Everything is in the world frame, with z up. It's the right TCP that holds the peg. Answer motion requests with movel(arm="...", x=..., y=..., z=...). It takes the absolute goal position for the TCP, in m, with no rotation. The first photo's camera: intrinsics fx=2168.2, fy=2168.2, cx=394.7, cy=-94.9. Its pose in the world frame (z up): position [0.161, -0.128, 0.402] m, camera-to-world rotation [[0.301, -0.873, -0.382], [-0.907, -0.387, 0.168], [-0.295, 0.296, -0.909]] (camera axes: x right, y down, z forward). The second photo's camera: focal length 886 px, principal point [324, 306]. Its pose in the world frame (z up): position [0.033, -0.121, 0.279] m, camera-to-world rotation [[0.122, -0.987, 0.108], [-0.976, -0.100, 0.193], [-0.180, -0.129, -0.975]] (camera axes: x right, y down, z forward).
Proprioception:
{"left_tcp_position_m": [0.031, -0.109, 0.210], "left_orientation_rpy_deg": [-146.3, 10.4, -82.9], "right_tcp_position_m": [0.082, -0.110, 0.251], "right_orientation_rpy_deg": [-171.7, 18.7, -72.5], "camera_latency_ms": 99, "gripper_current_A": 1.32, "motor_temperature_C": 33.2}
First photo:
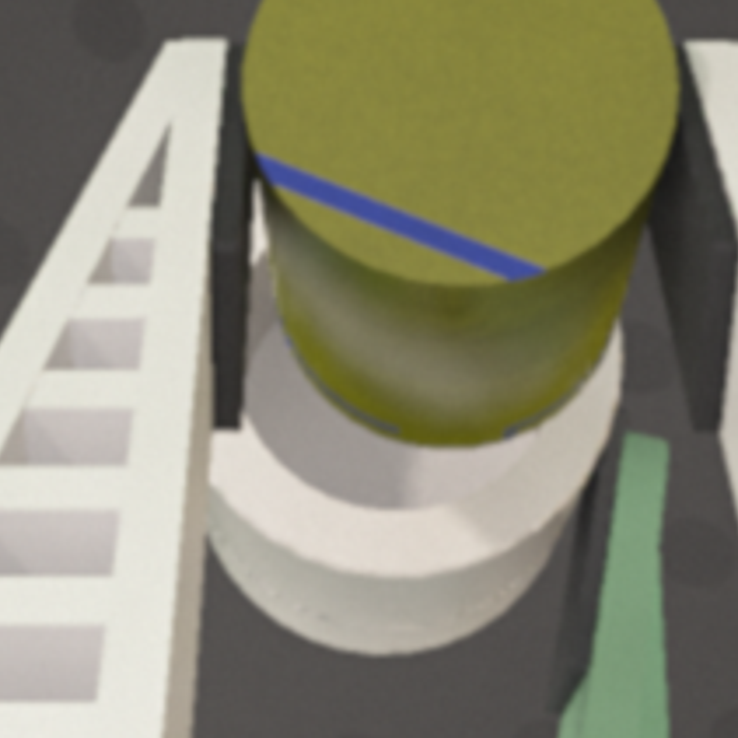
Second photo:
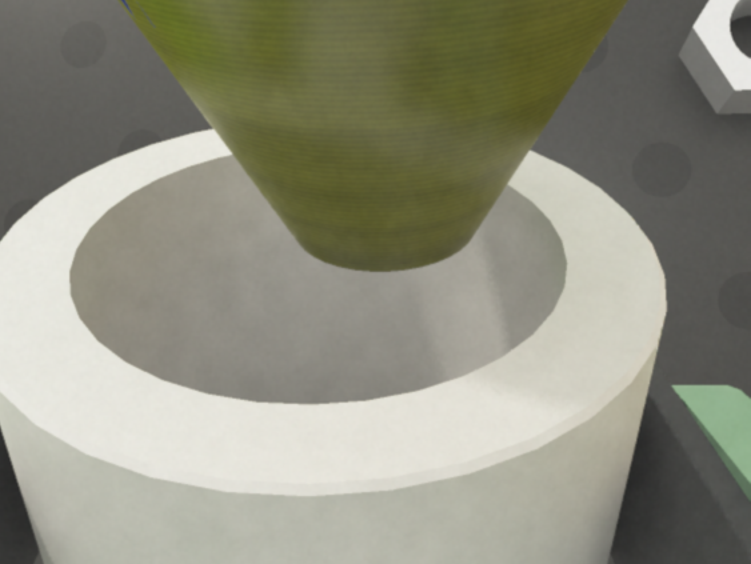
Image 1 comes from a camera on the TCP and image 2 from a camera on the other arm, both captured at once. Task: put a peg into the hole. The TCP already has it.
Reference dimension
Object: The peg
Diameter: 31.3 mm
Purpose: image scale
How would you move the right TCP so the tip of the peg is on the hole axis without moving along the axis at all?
movel(arm="right", x=0.081, y=-0.106, z=0.253)
